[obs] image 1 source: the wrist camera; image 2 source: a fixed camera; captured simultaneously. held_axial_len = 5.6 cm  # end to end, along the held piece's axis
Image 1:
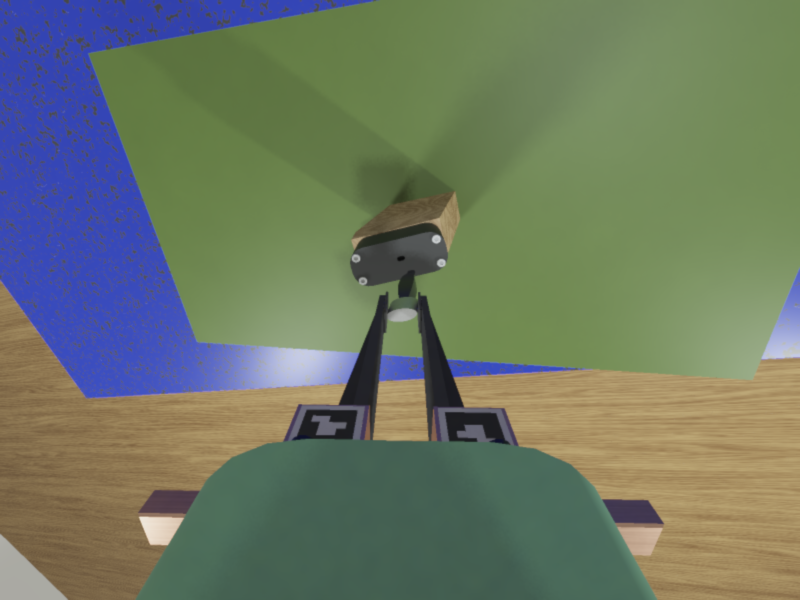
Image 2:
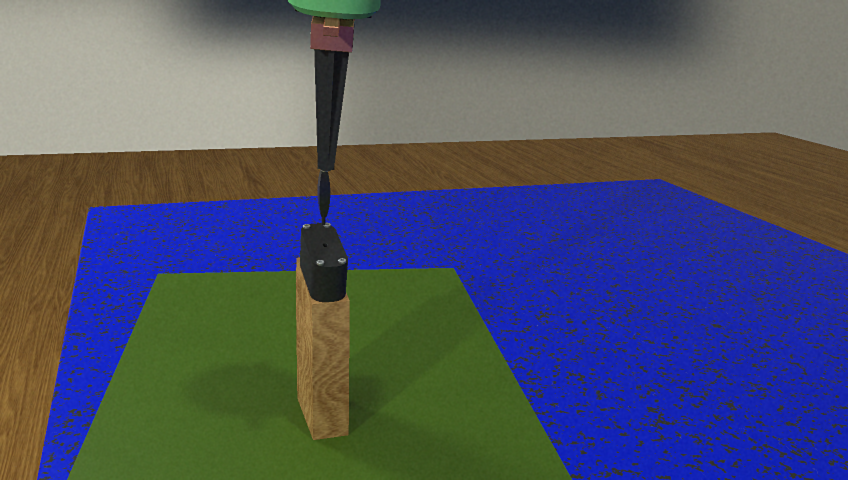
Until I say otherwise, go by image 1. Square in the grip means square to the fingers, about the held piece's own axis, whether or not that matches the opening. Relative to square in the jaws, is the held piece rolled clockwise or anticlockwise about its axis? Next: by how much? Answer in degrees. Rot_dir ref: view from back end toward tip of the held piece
Can't tell exactly from this view: somewhere between 14° clockwise and 18° anticlockwise. A closer look or another angle would help.
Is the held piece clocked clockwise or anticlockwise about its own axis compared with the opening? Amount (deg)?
Unclear from this view: probably between 10° clockwise and 23° anticlockwise. A closer look or another angle would help.
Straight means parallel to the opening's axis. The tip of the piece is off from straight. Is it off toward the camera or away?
toward
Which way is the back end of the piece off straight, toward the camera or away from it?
Away from the camera, by 2°.
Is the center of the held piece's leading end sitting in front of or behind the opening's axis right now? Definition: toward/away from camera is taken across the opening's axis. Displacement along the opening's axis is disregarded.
behind
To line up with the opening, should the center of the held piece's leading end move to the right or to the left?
left
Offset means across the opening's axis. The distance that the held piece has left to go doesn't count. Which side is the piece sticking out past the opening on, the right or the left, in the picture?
right
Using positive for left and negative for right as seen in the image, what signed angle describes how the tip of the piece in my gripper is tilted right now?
-5°
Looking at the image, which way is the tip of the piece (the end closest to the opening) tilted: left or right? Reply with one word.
right
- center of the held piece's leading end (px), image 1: (411, 272)
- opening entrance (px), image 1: (401, 258)
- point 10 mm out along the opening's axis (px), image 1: (400, 263)
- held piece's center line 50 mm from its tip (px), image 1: (403, 309)
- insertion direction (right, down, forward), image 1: [0.01, -0.39, 0.92]
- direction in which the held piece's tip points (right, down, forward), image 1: [0.11, -0.42, 0.90]
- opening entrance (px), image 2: (325, 245)
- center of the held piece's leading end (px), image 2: (323, 223)
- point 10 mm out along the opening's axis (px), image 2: (325, 233)
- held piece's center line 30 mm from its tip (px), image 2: (323, 186)
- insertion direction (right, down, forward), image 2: [-0.10, 0.86, 0.50]
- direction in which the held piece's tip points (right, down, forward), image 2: [-0.06, 0.91, 0.42]
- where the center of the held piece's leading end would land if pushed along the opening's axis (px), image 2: (322, 249)
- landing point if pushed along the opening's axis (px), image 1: (410, 261)
